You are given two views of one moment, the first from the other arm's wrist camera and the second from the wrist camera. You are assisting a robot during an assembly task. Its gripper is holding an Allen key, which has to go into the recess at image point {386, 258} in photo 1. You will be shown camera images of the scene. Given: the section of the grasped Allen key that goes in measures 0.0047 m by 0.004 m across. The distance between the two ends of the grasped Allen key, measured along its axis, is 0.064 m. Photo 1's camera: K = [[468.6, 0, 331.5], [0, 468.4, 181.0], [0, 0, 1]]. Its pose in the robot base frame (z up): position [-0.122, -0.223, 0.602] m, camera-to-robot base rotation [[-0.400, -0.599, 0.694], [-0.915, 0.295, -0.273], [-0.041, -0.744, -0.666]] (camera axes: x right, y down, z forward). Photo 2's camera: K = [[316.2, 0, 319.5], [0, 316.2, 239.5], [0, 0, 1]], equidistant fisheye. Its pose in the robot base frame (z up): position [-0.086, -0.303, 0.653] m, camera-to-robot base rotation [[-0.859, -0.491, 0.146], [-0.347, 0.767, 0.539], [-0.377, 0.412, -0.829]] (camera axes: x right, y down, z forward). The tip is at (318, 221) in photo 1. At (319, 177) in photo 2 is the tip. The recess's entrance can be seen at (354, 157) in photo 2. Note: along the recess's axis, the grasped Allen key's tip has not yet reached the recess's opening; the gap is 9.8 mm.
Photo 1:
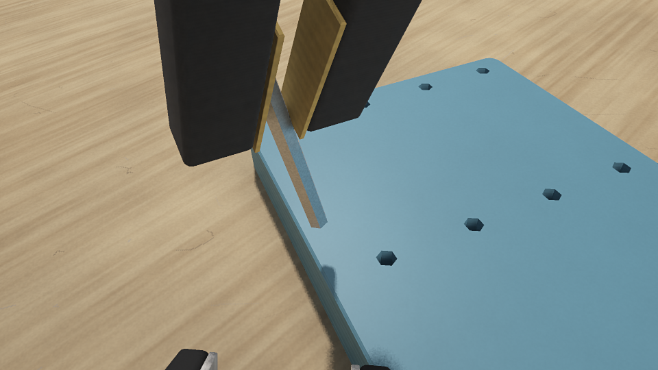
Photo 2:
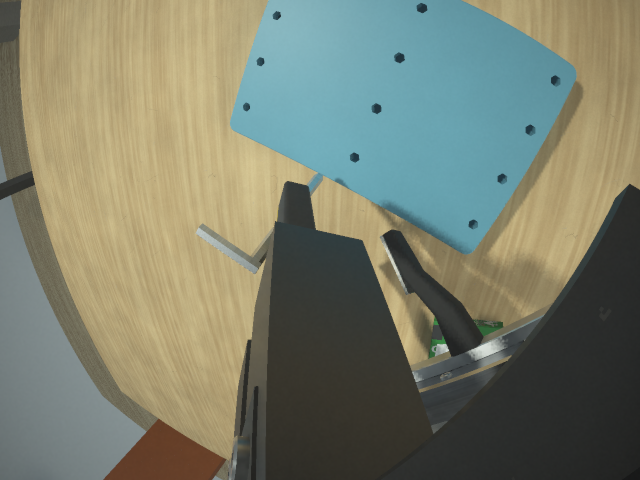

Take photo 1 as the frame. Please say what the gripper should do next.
Tilt the Allen key's tail end 8° right and 10° farther from the camera, pivoting on its tip. Roll it 10° counterclockwise, as seen from its tail end. Move the Allen key 16.1 mm right and 3.3 mm closer to the camera. Then push it straight in.
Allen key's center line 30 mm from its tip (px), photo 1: (284, 134)
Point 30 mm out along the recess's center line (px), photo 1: (392, 162)
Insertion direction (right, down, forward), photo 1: [0.04, 0.74, 0.67]
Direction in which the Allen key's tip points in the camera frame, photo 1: [0.19, 0.60, 0.78]
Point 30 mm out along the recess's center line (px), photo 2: (332, 171)
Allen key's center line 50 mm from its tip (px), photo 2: (268, 243)
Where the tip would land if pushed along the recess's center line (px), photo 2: (326, 172)
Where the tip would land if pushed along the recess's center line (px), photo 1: (320, 248)

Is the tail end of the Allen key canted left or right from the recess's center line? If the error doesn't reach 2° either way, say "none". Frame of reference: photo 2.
none

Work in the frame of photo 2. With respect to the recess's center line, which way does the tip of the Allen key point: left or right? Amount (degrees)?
Left, 1°
